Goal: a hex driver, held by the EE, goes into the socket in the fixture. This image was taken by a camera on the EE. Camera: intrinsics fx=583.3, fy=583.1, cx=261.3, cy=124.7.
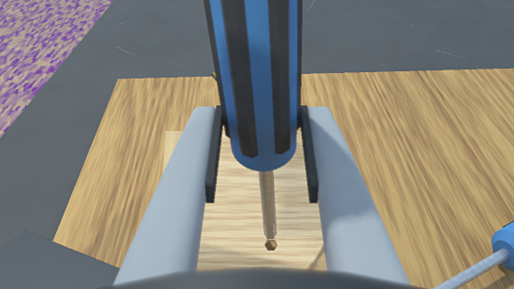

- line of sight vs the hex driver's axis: 26.1 deg
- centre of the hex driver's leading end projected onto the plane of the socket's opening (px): x=270, y=245
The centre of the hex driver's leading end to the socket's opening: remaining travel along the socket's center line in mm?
Hard to tell when looking along the axis: probably 15 to 37 mm. A look from the side would help.
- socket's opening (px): x=271, y=245
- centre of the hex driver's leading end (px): x=270, y=234
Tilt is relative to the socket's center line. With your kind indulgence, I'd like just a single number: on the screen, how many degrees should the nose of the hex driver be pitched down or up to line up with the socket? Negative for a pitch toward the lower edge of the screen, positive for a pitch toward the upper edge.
+16.2°
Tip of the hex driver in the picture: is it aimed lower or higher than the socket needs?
lower
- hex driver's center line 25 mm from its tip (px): x=267, y=196
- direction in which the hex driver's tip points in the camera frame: [0.04, 0.60, 0.80]
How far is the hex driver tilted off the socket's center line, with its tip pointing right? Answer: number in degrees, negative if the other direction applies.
1.4
